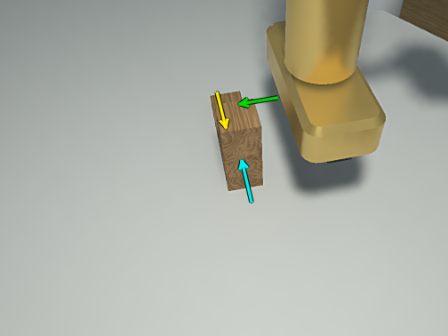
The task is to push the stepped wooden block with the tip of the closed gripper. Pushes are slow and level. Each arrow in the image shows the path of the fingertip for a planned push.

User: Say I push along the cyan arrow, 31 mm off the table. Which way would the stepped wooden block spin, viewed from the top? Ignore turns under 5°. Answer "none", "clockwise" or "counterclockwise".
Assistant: none
